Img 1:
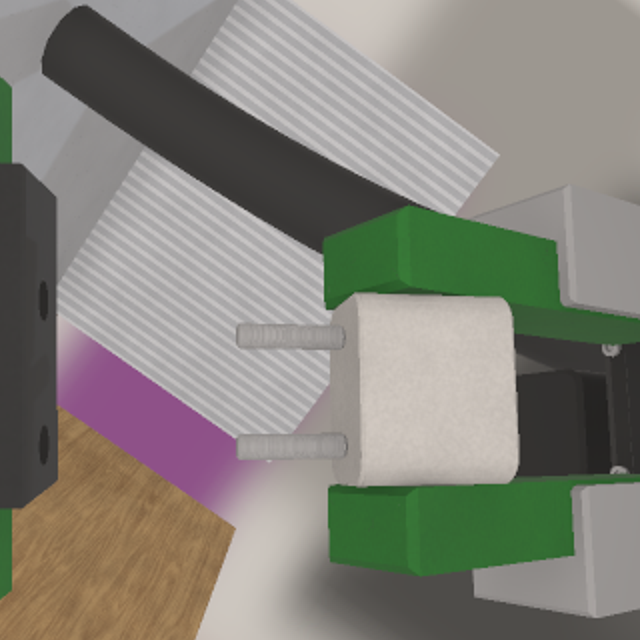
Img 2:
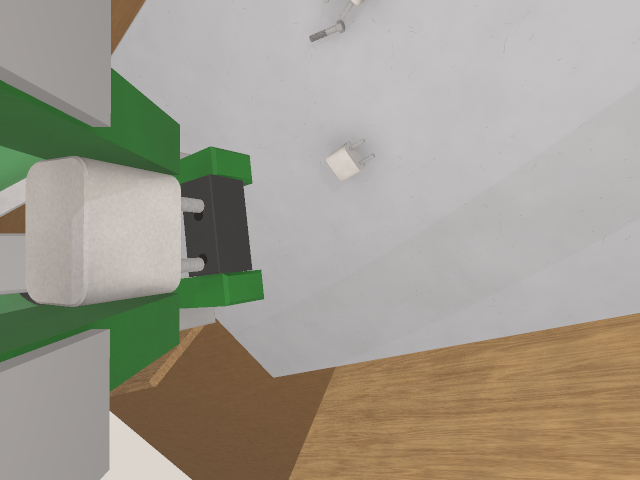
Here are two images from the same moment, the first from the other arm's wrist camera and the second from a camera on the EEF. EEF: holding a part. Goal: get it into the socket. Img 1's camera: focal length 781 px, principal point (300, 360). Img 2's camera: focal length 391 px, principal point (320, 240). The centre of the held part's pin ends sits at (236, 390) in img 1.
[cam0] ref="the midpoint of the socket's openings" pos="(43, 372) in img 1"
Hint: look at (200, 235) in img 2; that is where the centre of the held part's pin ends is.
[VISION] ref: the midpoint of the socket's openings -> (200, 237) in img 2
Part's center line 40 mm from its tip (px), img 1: (458, 392)
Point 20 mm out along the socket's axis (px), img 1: (197, 372)
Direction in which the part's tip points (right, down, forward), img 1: [-0.98, -0.01, -0.19]
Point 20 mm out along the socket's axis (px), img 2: (159, 236)
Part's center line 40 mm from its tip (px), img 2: (80, 232)
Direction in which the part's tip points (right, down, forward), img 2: [0.42, 0.01, 0.91]
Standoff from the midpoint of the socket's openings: 26 mm
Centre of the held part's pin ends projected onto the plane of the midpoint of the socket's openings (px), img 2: (252, 236)
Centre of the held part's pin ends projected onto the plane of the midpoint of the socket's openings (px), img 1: (81, 391)
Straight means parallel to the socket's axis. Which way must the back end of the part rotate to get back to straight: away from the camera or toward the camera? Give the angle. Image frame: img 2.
Away from the camera, 6°
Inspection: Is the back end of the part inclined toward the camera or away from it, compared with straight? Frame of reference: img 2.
The back end is inclined 6° toward the camera.
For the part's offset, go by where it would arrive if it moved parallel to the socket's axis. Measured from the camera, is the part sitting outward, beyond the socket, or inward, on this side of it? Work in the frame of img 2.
Inward
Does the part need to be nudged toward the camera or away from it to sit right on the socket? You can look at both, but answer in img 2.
Away from it
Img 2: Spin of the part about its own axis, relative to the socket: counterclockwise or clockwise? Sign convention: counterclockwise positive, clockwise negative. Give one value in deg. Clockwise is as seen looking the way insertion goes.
-8
